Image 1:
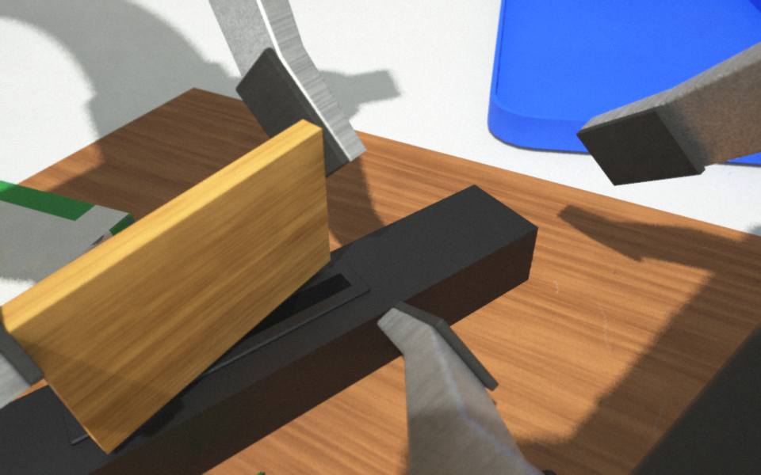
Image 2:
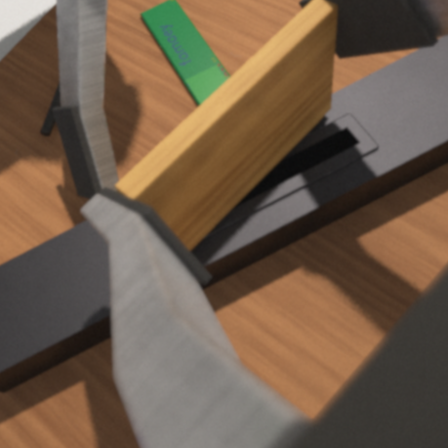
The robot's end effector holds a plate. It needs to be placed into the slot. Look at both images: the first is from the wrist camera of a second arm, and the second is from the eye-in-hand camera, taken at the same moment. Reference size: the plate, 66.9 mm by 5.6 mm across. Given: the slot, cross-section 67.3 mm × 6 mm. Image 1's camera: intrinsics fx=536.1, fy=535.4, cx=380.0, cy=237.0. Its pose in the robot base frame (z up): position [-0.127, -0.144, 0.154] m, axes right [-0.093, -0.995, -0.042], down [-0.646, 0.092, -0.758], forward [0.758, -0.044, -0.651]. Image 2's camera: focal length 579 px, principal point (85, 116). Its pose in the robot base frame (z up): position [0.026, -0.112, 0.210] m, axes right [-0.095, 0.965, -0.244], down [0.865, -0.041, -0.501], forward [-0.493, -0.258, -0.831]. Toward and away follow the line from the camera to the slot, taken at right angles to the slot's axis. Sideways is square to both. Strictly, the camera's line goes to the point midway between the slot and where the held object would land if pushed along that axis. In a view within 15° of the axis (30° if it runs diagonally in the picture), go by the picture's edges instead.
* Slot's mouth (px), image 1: (227, 338)
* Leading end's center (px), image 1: (228, 336)
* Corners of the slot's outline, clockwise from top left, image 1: (78, 401), (340, 272), (352, 285), (83, 422)
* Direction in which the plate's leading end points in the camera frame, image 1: [-0.02, 0.71, 0.71]
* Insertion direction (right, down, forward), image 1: [0.04, 0.76, 0.65]
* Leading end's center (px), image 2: (245, 181)
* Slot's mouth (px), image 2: (248, 189)
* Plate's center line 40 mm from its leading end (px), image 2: (231, 97)
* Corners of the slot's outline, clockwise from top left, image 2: (137, 235), (347, 126), (360, 142), (146, 253)
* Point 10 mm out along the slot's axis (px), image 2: (247, 174)
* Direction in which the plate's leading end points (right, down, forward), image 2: [0.29, 0.57, 0.77]
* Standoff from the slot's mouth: 2 mm
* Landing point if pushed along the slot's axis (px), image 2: (245, 184)
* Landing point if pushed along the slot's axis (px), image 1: (230, 342)
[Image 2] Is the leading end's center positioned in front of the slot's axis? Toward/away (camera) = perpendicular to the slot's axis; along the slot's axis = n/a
No
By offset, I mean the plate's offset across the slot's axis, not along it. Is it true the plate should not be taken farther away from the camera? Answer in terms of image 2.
Yes
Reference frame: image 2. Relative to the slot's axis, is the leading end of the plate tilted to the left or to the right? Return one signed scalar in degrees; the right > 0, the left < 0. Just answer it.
3
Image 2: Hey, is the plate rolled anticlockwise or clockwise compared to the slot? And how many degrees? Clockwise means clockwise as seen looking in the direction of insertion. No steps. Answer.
Anticlockwise, 18°
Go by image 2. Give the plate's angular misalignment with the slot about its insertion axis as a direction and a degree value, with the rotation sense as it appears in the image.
anticlockwise 18 deg
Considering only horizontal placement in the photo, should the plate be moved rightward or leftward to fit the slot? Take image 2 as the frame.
It should be moved rightward.
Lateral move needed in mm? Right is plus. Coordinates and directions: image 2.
1 mm
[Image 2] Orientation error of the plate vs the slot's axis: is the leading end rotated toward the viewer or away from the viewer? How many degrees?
Toward, 5°
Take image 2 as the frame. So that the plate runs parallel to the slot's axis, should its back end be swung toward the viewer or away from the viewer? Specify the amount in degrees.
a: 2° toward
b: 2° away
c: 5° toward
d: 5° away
c
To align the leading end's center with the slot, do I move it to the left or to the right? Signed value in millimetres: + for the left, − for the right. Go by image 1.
0
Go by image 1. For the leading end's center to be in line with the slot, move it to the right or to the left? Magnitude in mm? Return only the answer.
0 mm
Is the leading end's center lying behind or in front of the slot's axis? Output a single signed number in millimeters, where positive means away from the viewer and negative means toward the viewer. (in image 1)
-1
